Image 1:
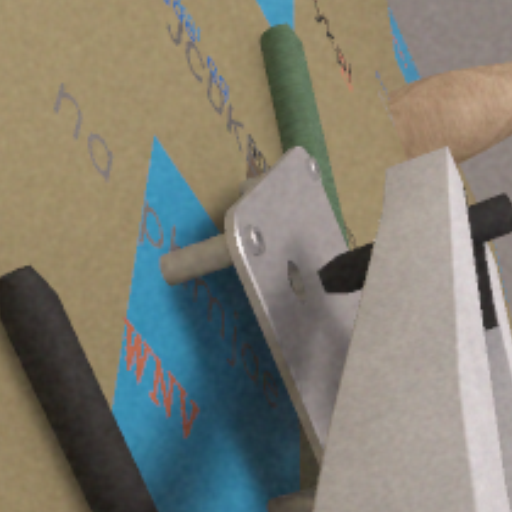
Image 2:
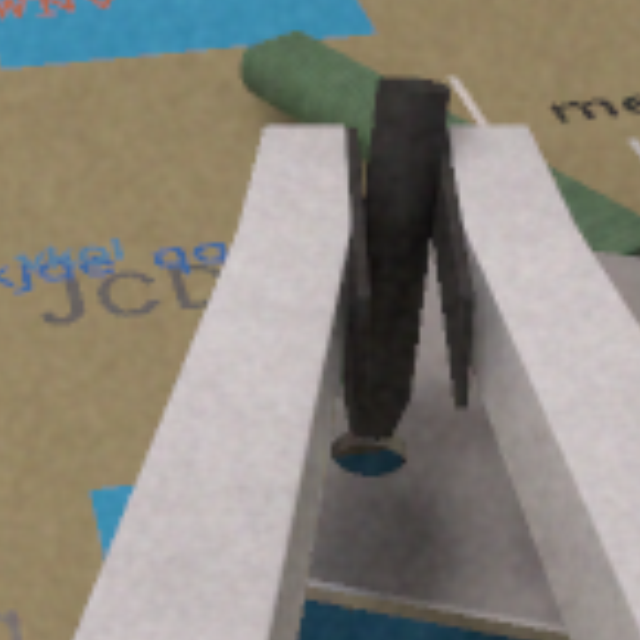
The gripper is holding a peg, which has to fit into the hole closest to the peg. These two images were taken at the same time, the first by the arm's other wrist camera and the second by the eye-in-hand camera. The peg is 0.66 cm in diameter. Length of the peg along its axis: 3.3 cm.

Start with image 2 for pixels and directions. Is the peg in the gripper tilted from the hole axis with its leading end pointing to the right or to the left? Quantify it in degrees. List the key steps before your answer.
Leading end at (371, 431)
30 mm back along its center line: (409, 121)
If it were straight, that would be at (379, 150)
The difference has a component of 30.0 px to the right
At about 11.41 px/mm, that's 30.0 / 11.41 = 2.6 mm
Its tail end leans asin(2.6 / 30) = 5° that way, so its leading end points to the left
Answer: 5° left
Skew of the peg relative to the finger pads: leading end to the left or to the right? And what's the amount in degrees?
6° left
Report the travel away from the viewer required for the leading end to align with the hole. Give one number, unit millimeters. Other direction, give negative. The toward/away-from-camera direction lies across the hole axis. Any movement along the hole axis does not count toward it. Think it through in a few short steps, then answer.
Image 2: leading end at (371, 431), hole at (369, 451)
Image 1: leading end at (321, 282), hole at (296, 281)
Let g be the gap along the axis, d the offset away from image 2's camera, and s the offset to the right in image 2
s ≈ 0.1 mm
In image 2 it looks 1.9 mm out along the axis: 0.79 g + 0.61 d = 1.9
In image 1 it looks 3.8 mm out along the axis: 0.96 g + 0.25 d + 0.12 s = 3.8
Solving: g = 4.7 mm, d = -3.0 mm
Answer: 3.0
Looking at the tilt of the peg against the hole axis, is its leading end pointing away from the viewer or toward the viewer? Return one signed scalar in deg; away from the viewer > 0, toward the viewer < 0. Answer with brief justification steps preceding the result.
If it were straight, the peg would be seen about 53° from end-on
It's seen about 68° from end-on
Its tail end leans 68 - 53 = 15° away from the viewer, so its leading end points toward the viewer
Answer: -15
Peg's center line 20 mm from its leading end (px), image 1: (435, 239)
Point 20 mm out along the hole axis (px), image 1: (409, 243)
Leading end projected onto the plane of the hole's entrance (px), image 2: (370, 472)
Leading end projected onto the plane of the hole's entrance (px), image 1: (295, 291)
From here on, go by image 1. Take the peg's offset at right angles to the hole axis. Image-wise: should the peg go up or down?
Up
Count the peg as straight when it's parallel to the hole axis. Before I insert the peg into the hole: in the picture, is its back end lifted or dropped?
Lifted
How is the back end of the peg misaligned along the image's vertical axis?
Tilted up
